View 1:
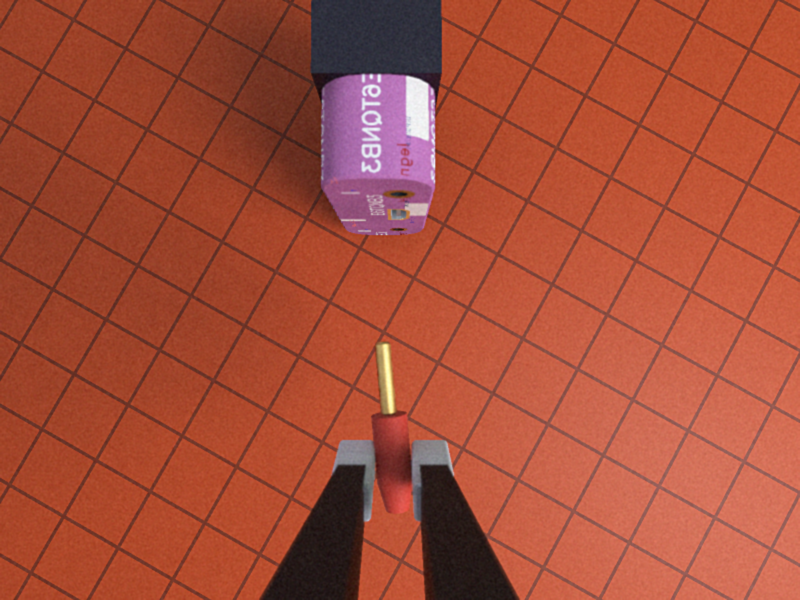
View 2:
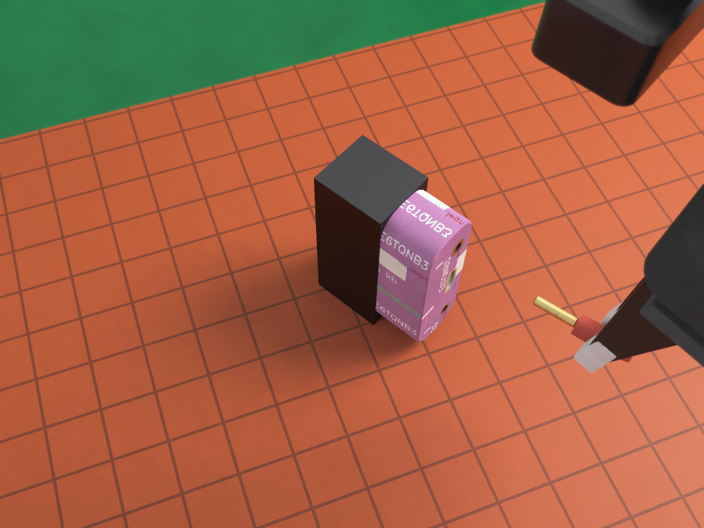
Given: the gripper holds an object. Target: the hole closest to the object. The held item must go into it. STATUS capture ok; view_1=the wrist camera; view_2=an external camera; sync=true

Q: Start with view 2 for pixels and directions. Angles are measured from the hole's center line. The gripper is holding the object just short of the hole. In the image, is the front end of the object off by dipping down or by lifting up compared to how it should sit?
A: down
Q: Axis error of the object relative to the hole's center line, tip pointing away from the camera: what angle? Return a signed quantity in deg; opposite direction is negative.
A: -3
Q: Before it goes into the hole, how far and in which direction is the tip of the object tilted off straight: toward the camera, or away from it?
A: 3° toward the camera
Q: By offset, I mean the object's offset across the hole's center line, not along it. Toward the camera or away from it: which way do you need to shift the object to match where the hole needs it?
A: Away
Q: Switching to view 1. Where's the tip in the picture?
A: (382, 341)
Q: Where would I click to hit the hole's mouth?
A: (398, 194)
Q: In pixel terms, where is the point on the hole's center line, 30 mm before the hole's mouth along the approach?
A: (398, 307)
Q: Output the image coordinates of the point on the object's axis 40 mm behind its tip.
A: (397, 504)
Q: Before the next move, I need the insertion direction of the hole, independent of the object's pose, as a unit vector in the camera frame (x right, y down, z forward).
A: [0.00, -1.00, 0.04]
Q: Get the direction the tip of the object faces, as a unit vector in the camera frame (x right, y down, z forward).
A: [-0.09, -1.00, 0.04]
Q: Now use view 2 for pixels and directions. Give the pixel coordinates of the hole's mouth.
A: (457, 247)
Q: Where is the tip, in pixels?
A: (534, 299)
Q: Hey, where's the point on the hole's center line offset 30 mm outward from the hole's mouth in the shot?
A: (518, 288)
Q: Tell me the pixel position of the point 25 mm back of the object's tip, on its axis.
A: (593, 333)
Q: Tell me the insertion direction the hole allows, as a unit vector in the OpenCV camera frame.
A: [-0.76, -0.55, 0.34]
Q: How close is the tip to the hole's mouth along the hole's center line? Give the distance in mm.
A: 38.8 mm
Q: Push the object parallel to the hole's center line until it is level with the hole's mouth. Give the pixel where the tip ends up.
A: (453, 244)
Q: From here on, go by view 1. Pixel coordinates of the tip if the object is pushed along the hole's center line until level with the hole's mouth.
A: (382, 187)
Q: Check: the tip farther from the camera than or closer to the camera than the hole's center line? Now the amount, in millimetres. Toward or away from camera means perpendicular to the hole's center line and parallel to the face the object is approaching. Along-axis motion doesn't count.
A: closer, 6.5 mm
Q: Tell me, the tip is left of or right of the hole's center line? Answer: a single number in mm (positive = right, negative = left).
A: -4.2
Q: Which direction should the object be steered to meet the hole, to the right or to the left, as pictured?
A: It should be steered to the right.
